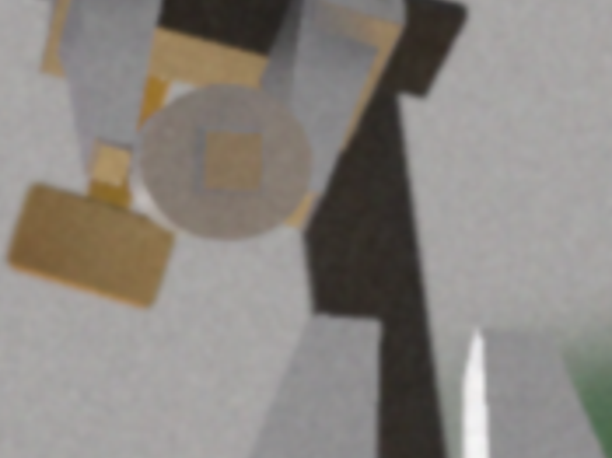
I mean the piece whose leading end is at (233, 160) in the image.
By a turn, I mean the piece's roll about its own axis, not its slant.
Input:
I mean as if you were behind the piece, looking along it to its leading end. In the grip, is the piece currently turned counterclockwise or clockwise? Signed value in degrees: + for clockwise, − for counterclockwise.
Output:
12
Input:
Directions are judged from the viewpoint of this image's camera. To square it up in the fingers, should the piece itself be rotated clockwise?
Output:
Yes
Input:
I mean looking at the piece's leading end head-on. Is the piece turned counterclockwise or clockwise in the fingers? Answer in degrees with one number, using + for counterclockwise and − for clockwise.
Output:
12
